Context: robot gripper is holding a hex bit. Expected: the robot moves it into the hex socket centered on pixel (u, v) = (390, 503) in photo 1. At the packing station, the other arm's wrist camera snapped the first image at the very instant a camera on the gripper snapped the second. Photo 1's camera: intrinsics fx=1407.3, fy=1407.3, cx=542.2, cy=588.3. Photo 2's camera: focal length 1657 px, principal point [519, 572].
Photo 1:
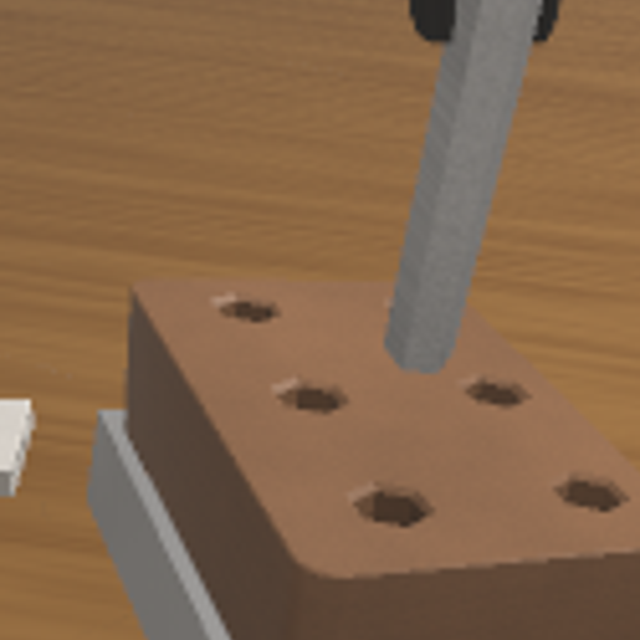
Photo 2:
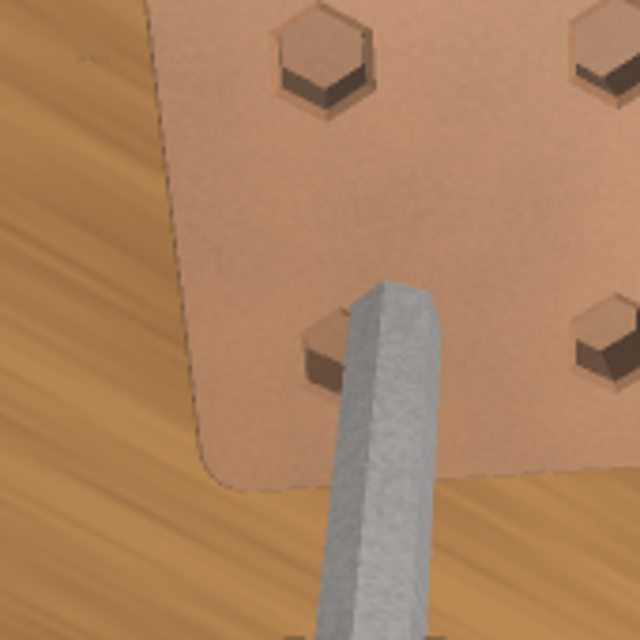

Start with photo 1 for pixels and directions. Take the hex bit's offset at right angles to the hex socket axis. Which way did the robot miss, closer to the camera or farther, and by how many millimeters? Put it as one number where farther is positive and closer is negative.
+12 mm

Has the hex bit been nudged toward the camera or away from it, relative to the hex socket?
Away from it

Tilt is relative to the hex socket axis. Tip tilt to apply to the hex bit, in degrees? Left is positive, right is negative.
-3°

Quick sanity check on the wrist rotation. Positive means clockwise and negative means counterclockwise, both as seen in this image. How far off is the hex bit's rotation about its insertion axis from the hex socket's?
-12°

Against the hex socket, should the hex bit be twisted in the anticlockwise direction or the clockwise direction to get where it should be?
clockwise

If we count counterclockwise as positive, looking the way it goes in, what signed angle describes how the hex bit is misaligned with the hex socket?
12°

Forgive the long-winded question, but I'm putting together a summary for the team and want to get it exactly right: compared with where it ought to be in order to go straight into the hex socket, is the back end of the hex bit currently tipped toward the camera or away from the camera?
Toward
